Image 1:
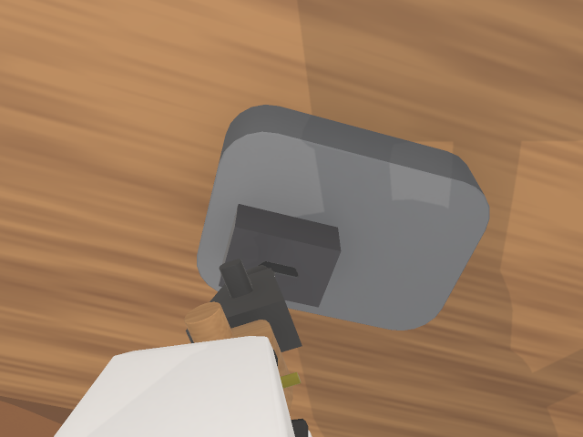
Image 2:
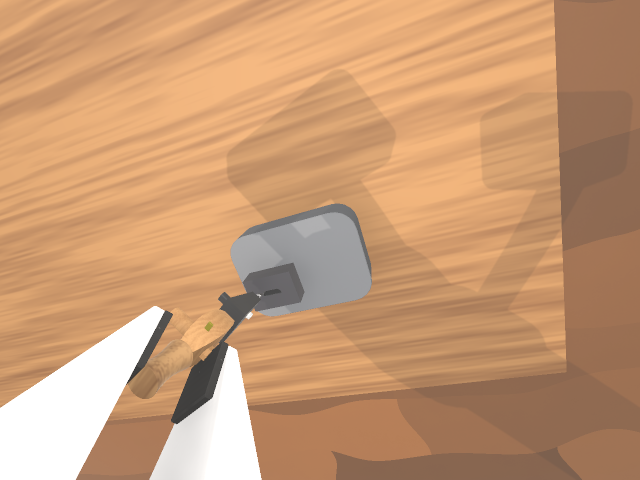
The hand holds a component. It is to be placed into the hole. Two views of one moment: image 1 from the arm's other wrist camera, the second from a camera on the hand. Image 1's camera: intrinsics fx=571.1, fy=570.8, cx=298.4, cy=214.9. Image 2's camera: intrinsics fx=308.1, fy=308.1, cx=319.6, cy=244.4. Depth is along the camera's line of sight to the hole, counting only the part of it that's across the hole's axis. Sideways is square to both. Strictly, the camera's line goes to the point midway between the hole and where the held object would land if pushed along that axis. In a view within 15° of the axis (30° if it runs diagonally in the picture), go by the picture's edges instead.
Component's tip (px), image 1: (255, 268)
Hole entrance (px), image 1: (278, 269)
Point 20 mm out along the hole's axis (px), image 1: (276, 336)
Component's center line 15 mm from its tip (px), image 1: (250, 301)
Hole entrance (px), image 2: (271, 292)
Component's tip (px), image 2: (259, 296)
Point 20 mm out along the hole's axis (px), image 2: (256, 319)
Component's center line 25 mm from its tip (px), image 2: (228, 319)
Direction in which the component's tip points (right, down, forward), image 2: [0.27, -0.17, 0.95]
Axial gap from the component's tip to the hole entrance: 2.0 mm
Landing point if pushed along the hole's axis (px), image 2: (261, 294)
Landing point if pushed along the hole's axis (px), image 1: (256, 262)
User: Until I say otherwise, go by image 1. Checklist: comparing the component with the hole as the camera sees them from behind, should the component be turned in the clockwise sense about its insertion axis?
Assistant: Yes
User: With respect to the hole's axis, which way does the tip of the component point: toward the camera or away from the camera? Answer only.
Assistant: Away
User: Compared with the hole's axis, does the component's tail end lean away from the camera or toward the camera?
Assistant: Toward
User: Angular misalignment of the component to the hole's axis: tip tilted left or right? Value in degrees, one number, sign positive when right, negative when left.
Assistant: 1.3
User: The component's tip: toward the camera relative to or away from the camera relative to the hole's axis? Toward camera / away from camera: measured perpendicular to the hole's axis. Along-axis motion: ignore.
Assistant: Toward
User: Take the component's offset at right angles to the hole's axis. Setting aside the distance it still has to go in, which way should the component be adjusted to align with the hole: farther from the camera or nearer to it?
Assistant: Farther
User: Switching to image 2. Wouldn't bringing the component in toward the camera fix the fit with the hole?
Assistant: Yes
